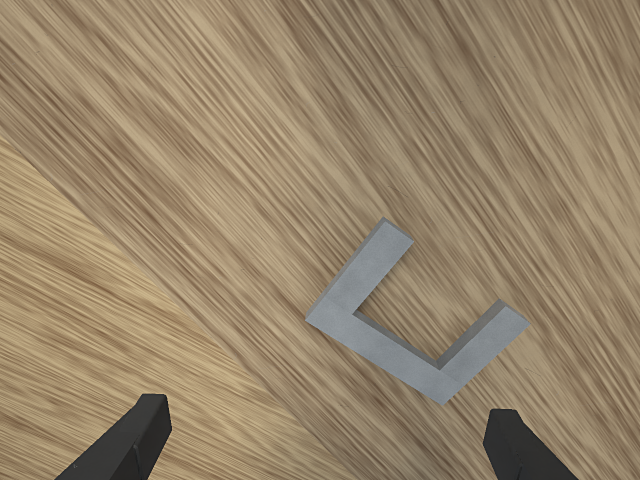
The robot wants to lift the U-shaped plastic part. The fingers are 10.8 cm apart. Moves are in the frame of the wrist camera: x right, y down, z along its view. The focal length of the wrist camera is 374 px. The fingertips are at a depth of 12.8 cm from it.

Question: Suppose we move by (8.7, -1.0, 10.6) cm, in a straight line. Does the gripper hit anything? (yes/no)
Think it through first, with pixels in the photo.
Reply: Path of the gripper's tip: (325, 419) to (462, 322)
Height above the table: 12.3 cm to 1.7 cm
Nothing is in the way.
Answer: no
